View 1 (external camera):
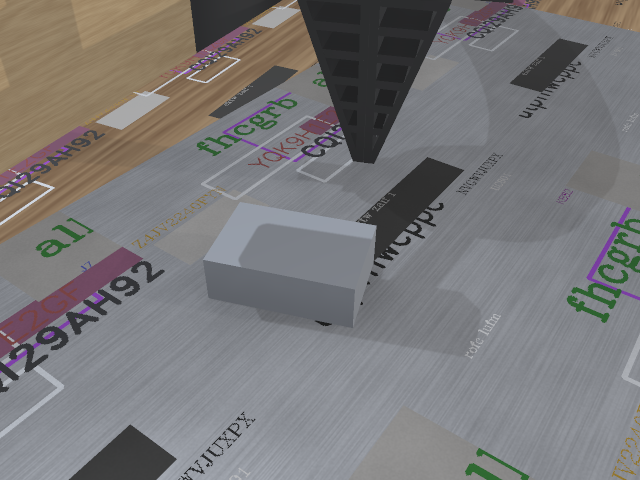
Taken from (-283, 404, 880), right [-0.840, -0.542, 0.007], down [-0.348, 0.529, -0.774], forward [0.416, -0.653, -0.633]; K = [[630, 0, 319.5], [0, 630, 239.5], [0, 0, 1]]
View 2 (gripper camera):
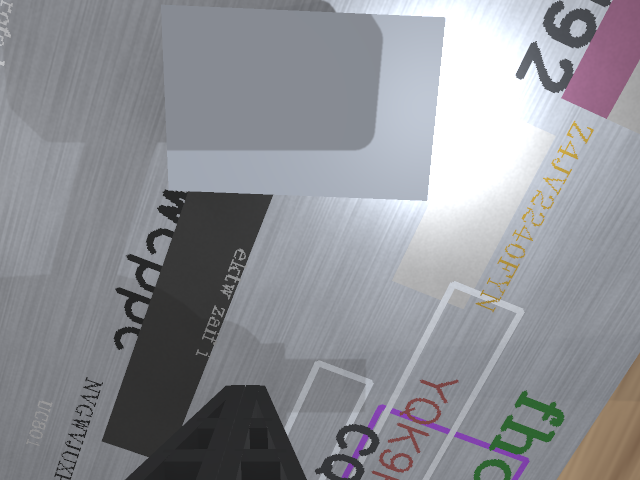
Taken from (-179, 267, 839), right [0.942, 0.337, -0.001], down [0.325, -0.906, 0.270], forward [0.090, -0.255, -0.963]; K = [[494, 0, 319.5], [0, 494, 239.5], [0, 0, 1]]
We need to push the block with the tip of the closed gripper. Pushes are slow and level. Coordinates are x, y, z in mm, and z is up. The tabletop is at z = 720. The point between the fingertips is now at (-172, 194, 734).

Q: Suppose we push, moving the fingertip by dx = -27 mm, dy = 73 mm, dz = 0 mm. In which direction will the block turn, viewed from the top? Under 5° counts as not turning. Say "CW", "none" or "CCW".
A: CW
